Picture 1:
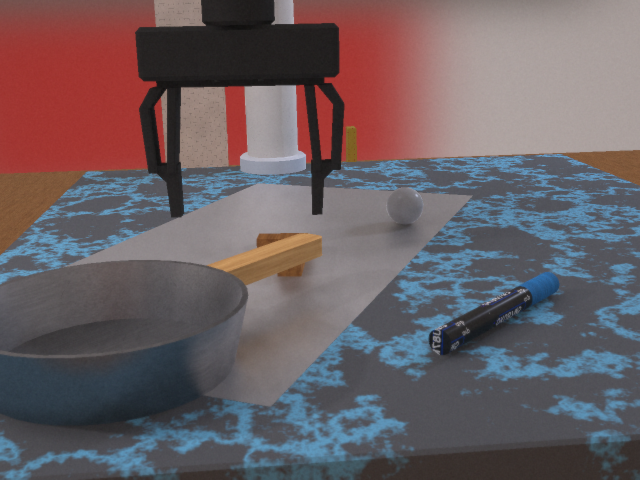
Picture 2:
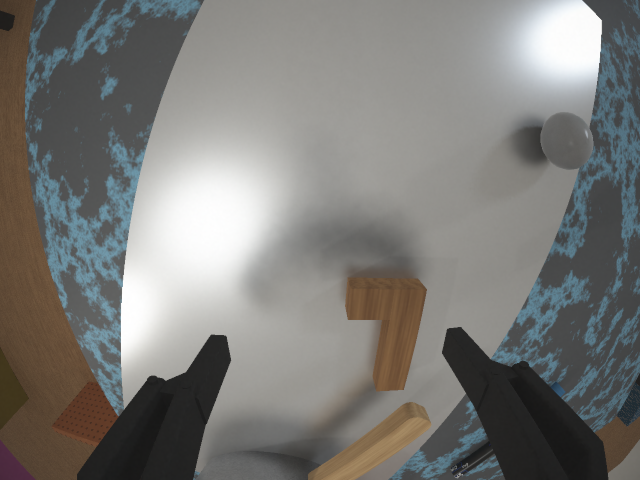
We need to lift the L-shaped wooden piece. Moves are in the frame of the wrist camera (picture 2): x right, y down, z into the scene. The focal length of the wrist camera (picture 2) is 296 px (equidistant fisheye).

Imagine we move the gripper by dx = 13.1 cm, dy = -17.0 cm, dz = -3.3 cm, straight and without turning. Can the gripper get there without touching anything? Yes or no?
No
